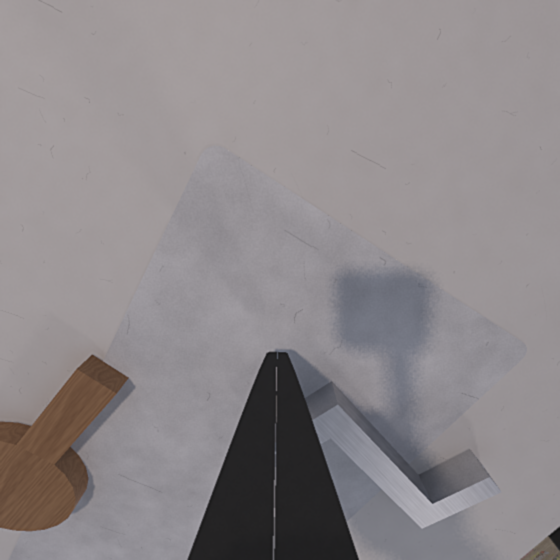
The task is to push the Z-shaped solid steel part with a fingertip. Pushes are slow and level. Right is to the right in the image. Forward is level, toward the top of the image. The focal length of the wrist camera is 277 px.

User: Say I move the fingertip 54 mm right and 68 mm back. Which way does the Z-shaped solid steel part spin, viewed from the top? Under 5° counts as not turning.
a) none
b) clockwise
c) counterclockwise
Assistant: a

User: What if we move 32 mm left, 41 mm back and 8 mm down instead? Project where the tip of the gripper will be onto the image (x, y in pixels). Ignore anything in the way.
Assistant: [227, 401]

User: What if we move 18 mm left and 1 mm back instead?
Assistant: [246, 355]

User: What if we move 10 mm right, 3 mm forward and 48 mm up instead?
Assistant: [299, 419]

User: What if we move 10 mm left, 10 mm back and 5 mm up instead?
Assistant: [259, 374]
